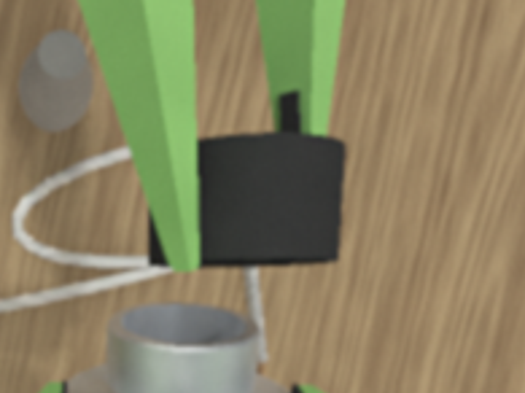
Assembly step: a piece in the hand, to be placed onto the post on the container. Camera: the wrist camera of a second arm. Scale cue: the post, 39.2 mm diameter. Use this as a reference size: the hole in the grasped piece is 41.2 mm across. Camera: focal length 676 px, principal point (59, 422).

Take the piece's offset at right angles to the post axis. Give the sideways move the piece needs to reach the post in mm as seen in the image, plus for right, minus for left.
-13 mm
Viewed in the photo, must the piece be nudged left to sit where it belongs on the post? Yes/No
Yes
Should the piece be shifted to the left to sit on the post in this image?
Yes
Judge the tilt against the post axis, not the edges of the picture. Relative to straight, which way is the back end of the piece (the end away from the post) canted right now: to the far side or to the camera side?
Far side
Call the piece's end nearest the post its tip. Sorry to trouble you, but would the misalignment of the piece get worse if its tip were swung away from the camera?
No
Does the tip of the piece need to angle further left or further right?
Further left
